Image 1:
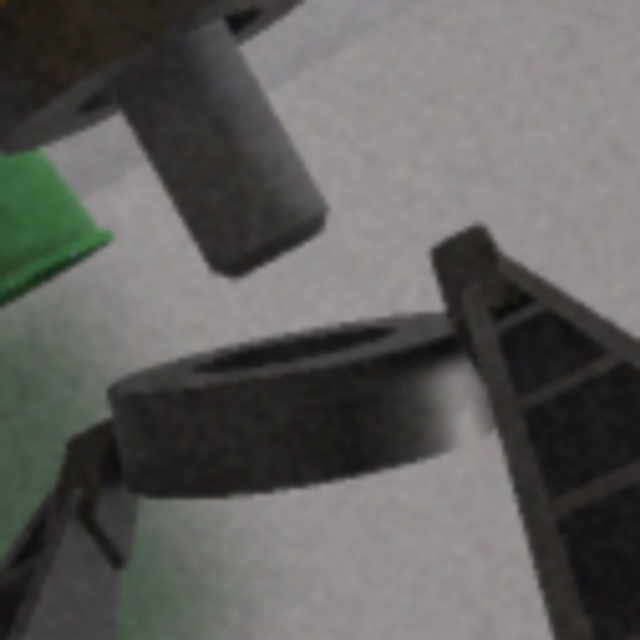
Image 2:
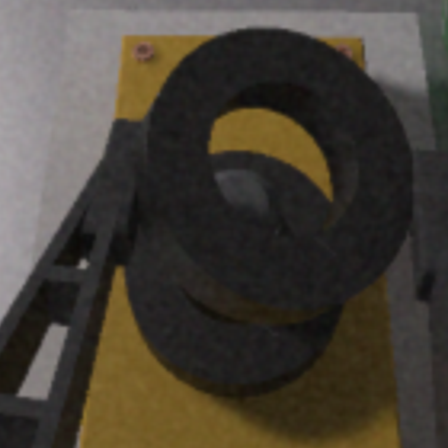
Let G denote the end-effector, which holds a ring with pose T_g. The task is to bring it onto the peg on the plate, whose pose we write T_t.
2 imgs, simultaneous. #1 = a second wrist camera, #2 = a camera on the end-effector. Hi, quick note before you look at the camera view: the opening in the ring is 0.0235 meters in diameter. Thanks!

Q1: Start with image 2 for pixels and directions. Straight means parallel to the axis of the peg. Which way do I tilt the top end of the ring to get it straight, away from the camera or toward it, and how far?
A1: Away from the camera, 4 degrees
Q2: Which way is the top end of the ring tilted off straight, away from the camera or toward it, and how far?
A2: Toward the camera, 4 degrees
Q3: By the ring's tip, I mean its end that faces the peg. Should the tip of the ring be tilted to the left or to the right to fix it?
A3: The tip should be tilted to the right.
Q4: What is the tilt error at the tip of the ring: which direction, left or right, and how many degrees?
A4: Left, 17°
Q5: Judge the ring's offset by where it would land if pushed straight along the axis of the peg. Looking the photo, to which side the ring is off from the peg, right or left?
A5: Right
